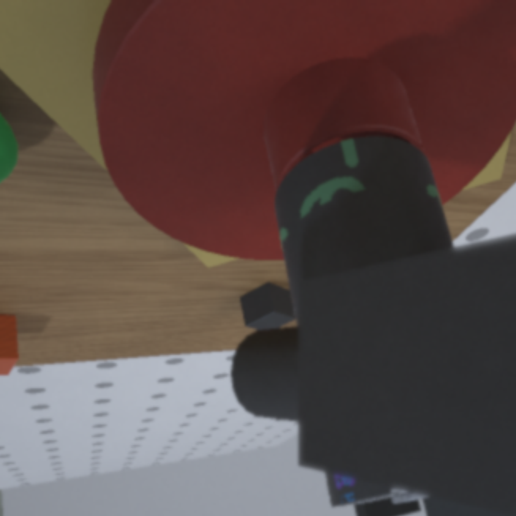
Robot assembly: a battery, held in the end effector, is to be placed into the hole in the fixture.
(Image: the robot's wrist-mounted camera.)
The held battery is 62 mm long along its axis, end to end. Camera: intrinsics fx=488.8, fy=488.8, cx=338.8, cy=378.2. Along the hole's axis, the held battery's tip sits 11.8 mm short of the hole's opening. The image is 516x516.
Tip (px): [352, 194]
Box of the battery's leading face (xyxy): [274, 134, 430, 238]
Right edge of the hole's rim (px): [420, 162]
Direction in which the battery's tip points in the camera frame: [-0.20, -0.95, 0.25]
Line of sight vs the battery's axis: 56 degrees
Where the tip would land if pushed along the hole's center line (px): [340, 147]

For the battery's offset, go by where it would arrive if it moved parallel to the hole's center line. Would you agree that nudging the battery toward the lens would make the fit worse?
Yes

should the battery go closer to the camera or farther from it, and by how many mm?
farther from the camera, 13.6 mm

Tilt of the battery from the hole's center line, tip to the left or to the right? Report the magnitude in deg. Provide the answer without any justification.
Right, 1 degree

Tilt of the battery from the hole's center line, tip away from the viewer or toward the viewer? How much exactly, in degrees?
Away, 1 degree
